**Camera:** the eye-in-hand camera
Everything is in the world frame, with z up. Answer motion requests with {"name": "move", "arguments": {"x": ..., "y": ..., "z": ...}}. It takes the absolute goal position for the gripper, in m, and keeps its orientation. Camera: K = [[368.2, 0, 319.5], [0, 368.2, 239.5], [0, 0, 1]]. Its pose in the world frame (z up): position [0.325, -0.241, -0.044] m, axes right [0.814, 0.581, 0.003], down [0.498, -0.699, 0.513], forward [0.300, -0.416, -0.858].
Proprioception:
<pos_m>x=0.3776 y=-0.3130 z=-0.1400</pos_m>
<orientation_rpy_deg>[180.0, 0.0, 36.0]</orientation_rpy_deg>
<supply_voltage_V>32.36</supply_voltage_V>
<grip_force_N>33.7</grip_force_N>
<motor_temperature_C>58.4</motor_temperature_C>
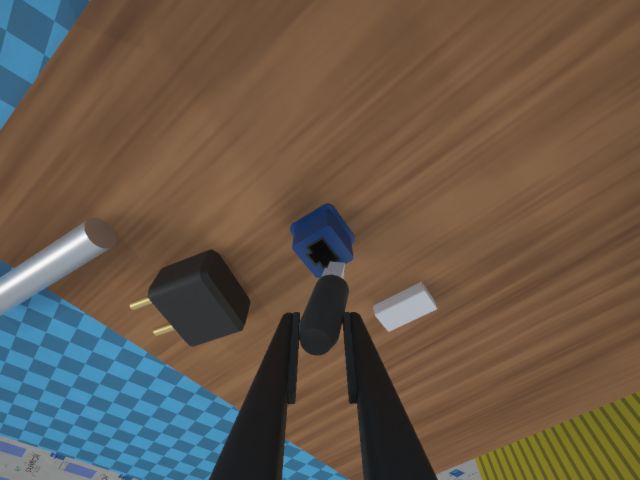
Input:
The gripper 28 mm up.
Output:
{"name": "move", "arguments": {"x": 0.3776, "y": -0.3130, "z": -0.1120}}

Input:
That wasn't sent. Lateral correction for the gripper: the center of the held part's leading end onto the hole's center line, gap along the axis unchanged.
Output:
{"name": "move", "arguments": {"x": 0.3668, "y": -0.3086, "z": -0.1400}}
